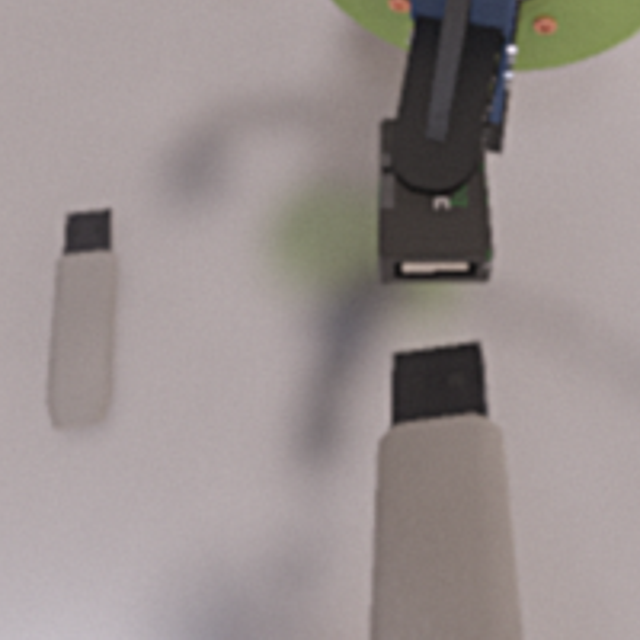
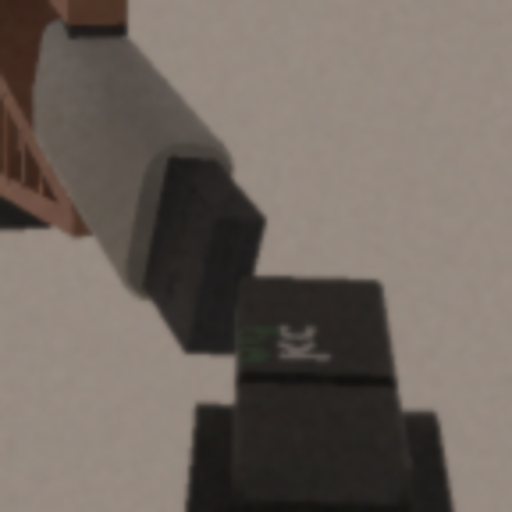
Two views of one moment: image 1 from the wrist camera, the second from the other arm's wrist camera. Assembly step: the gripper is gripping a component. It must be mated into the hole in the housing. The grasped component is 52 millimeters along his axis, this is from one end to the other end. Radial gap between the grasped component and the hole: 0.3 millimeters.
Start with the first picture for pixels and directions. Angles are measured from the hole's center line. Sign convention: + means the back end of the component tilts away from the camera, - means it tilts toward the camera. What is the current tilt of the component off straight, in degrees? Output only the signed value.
-21
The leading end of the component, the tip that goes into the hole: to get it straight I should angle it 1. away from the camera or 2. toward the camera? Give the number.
2
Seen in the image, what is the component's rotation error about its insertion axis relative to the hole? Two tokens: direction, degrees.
anticlockwise 11
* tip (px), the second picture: (226, 288)
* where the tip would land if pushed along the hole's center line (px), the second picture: (221, 382)
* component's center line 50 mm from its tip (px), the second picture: (69, 72)
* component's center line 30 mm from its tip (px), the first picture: (445, 608)
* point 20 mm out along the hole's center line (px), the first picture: (440, 419)
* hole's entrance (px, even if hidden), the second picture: (305, 387)
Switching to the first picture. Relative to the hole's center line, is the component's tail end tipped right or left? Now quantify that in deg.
0°
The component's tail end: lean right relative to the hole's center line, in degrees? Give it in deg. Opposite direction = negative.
0
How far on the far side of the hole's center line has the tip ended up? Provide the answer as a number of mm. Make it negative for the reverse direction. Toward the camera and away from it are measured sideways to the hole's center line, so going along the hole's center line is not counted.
-6
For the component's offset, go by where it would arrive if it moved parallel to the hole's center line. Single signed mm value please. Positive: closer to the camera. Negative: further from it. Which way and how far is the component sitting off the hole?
6
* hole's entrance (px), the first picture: (435, 270)
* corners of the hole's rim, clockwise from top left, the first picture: (393, 263), (478, 261), (476, 276), (393, 278)
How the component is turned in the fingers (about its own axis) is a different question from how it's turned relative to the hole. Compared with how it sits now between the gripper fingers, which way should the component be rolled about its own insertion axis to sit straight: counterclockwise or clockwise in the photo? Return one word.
clockwise
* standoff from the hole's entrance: 14 mm
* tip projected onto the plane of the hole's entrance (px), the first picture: (435, 252)
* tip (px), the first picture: (438, 357)
